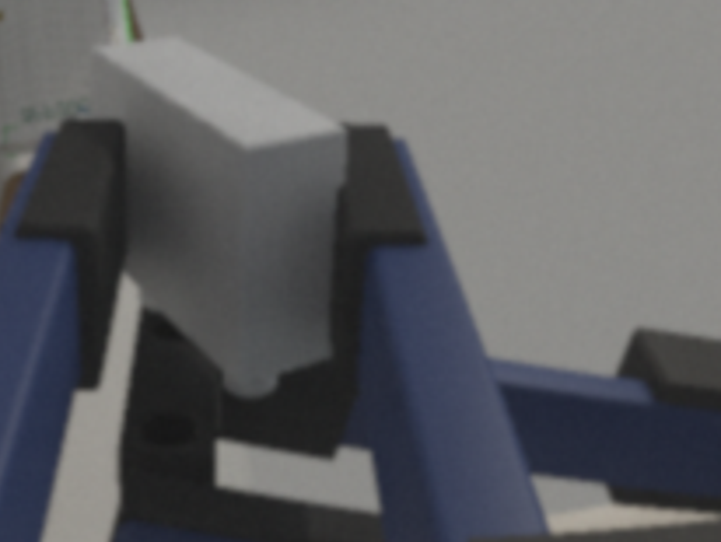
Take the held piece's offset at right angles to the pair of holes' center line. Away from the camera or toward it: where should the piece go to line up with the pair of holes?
Toward it

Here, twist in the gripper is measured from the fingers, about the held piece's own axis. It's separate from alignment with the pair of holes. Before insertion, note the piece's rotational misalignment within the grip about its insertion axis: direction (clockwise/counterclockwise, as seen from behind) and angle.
Counterclockwise, 30°

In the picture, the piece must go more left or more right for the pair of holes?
More left

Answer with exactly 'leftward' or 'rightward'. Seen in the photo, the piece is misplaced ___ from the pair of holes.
rightward

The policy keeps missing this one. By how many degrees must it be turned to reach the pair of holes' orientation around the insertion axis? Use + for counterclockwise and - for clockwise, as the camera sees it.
-30°
